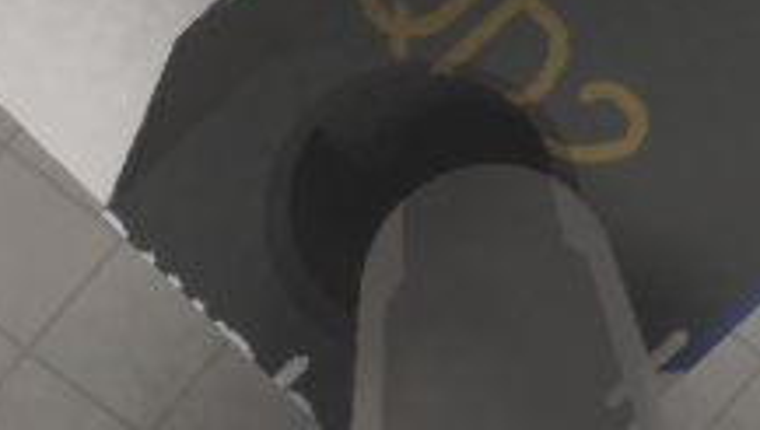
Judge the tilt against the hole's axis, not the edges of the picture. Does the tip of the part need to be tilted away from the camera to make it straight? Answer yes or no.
no
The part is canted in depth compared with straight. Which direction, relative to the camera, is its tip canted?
Away from the camera
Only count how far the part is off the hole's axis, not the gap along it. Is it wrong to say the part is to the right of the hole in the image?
No
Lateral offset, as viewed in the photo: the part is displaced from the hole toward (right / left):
Right
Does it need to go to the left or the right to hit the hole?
left
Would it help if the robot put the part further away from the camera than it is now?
No
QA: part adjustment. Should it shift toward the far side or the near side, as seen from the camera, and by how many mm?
Near side, 5 mm
